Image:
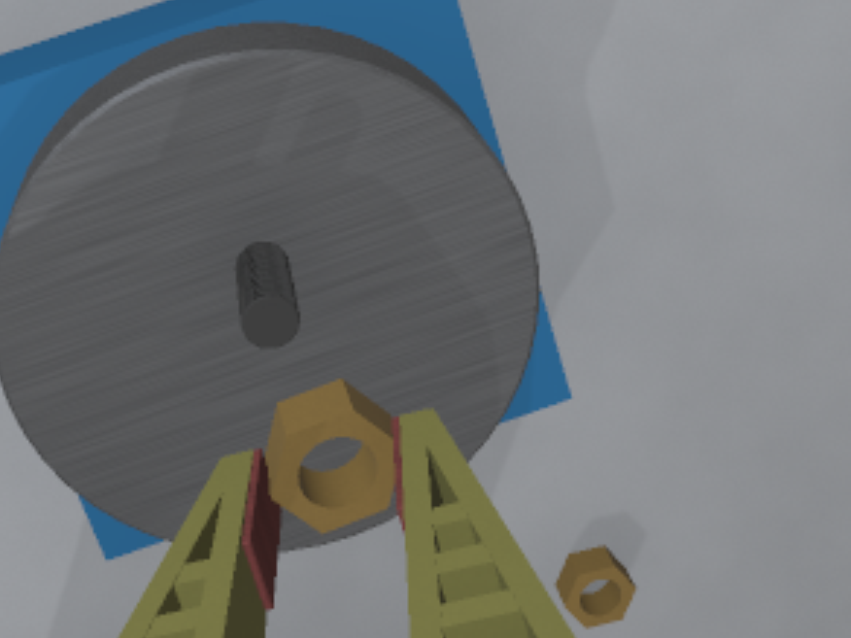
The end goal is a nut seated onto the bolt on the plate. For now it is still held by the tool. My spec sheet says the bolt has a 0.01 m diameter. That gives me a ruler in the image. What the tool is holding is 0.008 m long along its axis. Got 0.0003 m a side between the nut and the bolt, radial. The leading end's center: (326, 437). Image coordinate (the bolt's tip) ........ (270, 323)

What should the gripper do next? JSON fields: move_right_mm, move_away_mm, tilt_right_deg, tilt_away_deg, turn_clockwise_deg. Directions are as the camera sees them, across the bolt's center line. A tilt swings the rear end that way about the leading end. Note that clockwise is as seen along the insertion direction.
{"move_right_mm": -5.2, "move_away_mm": -0.4, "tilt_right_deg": -4, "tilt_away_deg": -1, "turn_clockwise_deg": 0}
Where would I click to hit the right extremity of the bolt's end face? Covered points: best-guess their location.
(299, 317)
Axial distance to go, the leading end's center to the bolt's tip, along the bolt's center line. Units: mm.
35.8 mm
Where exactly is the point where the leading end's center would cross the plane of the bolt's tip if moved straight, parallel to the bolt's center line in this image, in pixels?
(302, 319)
